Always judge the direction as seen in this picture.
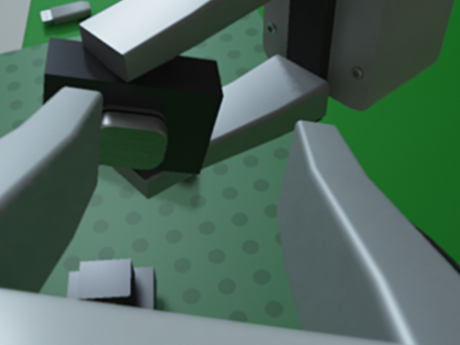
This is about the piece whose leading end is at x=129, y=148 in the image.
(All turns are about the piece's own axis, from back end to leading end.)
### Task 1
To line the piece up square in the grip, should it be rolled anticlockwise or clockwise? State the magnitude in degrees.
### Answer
16° anticlockwise

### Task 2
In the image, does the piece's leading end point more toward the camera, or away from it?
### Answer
toward
